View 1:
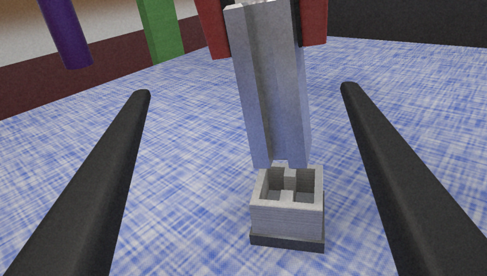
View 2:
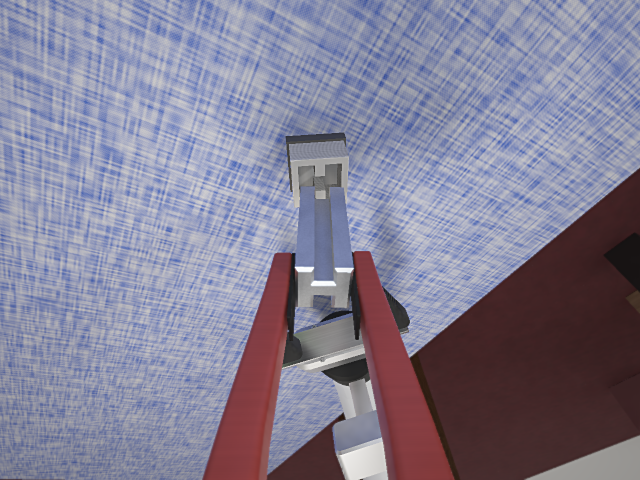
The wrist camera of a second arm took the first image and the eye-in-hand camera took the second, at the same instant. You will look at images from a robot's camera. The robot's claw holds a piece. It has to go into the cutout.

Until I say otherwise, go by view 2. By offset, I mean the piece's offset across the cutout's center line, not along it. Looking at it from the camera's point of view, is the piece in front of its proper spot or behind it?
behind

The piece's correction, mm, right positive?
1.5 mm

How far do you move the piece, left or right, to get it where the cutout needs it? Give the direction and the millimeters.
1.5 mm right

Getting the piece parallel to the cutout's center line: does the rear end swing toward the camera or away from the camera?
away

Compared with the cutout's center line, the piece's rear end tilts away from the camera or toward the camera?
toward

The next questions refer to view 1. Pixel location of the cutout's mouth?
(288, 183)

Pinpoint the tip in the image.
(284, 156)

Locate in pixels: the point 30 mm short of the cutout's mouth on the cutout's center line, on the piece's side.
(286, 132)

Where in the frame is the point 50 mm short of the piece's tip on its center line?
(269, 49)

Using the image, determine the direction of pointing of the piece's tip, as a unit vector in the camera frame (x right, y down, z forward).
[0.18, 0.89, 0.42]

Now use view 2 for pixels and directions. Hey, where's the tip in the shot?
(321, 203)

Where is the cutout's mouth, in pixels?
(320, 183)

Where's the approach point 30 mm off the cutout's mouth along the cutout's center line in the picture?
(326, 214)

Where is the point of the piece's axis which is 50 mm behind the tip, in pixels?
(322, 261)

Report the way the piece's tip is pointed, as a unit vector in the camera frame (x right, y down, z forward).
[-0.01, -0.61, 0.79]

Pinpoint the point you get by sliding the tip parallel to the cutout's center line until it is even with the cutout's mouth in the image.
(318, 186)

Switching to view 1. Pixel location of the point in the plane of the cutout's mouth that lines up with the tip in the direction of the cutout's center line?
(285, 185)
